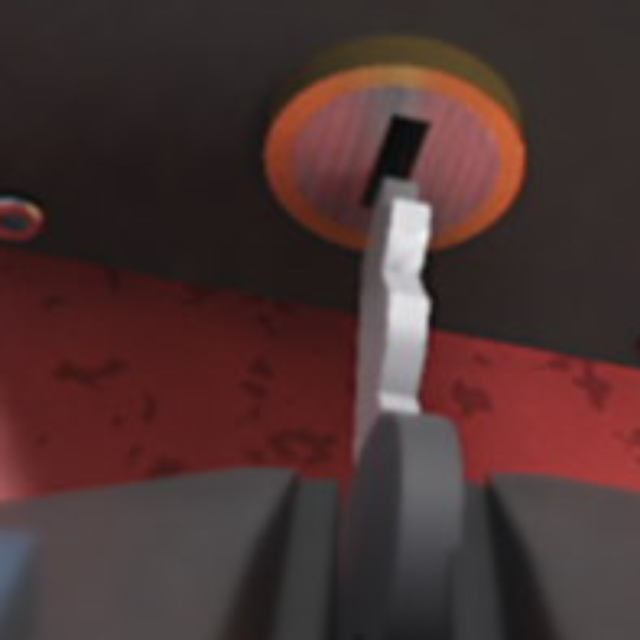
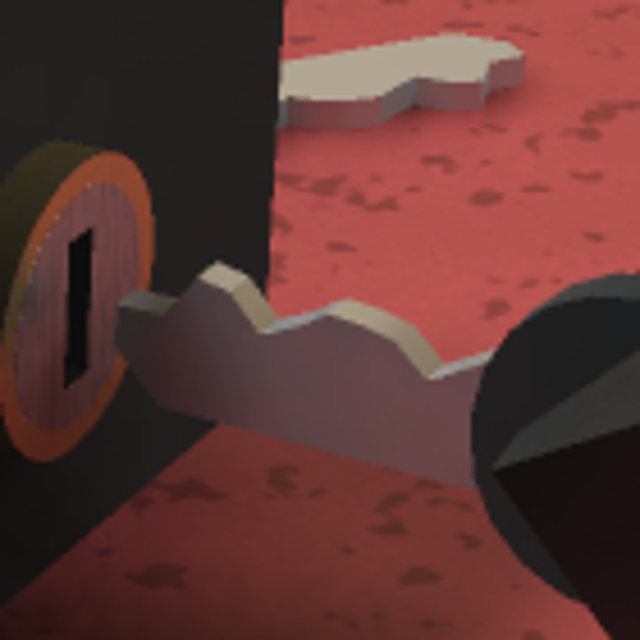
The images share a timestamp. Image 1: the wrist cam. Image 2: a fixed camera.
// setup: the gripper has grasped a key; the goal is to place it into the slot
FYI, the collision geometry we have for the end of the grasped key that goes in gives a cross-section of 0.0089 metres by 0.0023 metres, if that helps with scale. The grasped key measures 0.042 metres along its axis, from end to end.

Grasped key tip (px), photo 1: [396, 194]
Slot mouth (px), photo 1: [394, 164]
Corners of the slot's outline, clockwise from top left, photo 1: [392, 112], [432, 121], [396, 213], [357, 205]
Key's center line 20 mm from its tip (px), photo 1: [390, 419]
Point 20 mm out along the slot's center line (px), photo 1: [388, 381]
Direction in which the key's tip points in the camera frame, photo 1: [-0.02, -0.71, 0.71]
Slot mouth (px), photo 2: [77, 307]
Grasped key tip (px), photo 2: [125, 317]
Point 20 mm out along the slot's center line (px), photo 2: [394, 387]
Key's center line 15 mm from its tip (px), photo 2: [363, 378]
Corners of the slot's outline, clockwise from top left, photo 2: [68, 242], [92, 224], [87, 371], [63, 390]
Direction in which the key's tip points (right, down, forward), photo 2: [-0.80, -0.28, 0.53]
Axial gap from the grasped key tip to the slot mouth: 3.0 mm
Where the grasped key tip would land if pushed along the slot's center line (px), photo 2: [79, 306]
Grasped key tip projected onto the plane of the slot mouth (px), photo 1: [397, 165]

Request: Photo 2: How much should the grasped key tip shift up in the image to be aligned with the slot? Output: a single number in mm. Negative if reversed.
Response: -0.1

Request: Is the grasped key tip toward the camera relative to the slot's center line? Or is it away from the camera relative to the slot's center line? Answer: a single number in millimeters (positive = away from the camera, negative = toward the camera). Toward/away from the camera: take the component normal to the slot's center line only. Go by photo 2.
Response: 0.2

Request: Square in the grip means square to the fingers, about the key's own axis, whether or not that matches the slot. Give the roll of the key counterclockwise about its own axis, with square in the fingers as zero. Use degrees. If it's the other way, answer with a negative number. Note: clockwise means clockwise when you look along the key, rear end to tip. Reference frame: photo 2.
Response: -14

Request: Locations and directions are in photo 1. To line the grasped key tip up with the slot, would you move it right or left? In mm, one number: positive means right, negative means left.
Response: -0.2
